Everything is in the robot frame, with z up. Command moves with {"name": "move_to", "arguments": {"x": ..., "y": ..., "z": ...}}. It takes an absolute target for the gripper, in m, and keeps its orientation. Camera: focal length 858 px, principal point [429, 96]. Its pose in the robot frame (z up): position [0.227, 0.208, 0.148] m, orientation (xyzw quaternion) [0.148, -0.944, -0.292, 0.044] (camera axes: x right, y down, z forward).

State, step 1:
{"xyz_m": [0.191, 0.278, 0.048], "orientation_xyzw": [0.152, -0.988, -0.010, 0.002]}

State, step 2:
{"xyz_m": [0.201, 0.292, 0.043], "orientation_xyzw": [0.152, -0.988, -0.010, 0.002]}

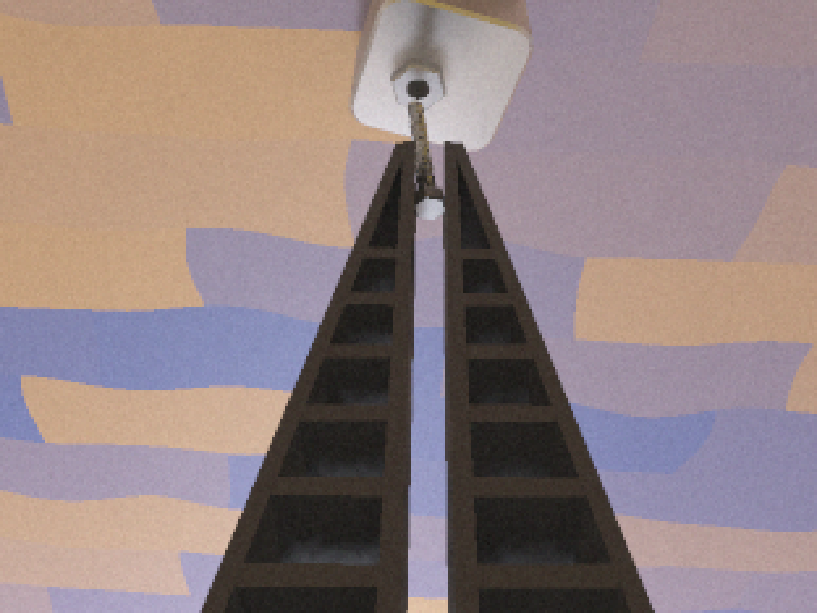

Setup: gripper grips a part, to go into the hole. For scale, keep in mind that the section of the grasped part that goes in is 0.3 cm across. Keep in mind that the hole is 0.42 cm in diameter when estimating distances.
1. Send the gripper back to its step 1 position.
{"name": "move_to", "arguments": {"x": 0.191, "y": 0.278, "z": 0.048}}
